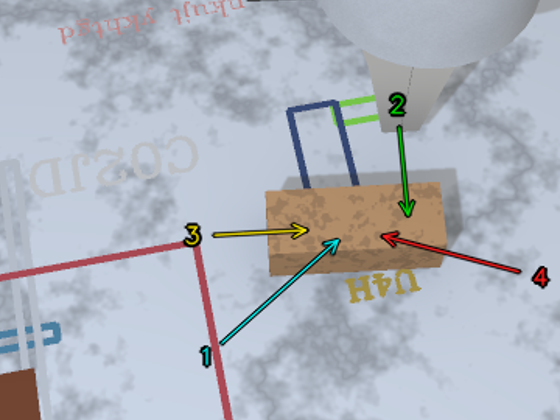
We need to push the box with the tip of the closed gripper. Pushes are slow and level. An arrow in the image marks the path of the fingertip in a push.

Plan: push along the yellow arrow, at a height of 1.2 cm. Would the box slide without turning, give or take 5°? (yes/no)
yes

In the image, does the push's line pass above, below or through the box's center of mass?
Through it

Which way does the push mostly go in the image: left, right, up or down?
right
